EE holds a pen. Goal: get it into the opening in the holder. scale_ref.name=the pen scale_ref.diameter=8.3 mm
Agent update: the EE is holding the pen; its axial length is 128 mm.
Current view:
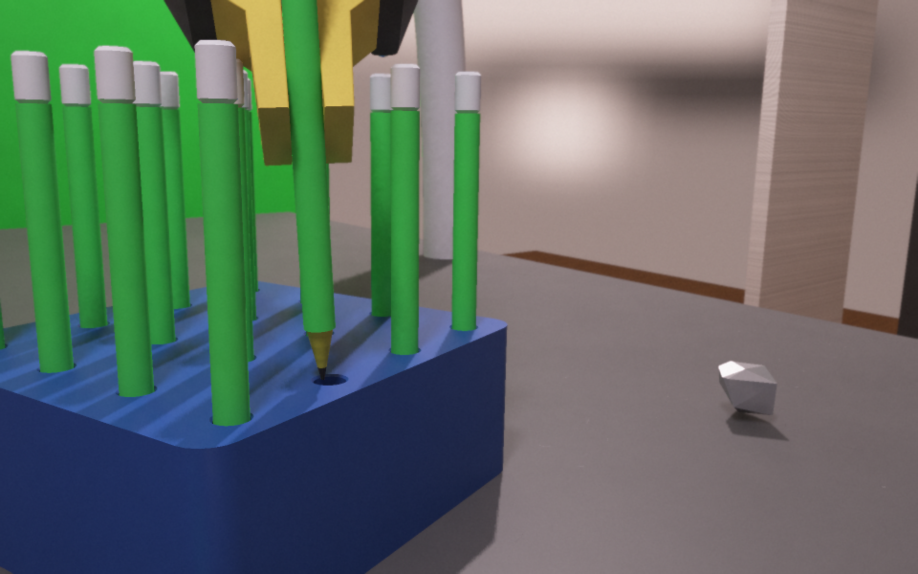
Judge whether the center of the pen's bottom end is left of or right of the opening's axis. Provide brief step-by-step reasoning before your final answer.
Bottom at (322, 379), opening at (329, 379)
Gap along the axis ≈ 0.2 mm
Pushed straight in, it lands at (322, 379)
Its miss has a component of 7.0 px left
Scale that way ≈ 3.8 px/mm
Offset = 7.0 / 3.8 = 1.8 mm
=> Left
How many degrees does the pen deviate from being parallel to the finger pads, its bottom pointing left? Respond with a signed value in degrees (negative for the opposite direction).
0
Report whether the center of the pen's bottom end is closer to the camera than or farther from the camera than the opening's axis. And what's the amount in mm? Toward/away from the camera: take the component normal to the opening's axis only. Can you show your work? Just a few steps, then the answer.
Bottom at (322, 379), opening at (329, 379)
Gap along the axis ≈ 0.2 mm
Pushed straight in, it lands at (322, 379)
Its miss has a component of 0.1 px closer to the camera
Scale that way ≈ 1.17 px/mm
Offset = 0.1 / 1.17 = 0.1 mm
=> Closer, 0.1 mm
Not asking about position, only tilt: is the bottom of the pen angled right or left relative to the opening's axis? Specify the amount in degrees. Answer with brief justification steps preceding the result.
Bottom at (322, 379)
50 mm back along its center line: (311, 191)
If it were straight, that would be at (319, 190)
The difference has a component of 8.0 px left
At about 4.02 px/mm, that's 8.0 / 4.02 = 2.0 mm
Its tail end leans asin(2.0 / 50) = 2° that way, so its bottom points right
=> Right, 2 degrees
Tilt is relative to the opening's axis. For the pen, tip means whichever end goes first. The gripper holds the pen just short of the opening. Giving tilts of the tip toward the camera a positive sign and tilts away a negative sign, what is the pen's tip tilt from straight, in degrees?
-2°
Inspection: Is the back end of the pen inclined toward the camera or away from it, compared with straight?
The back end is inclined 2° toward the camera.
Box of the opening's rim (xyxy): [313, 374, 346, 384]
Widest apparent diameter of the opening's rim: 33 px
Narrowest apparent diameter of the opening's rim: 10 px
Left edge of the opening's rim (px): (313, 380)
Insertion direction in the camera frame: [-0.02, 0.98, 0.20]
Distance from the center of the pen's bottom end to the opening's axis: 1.8 mm
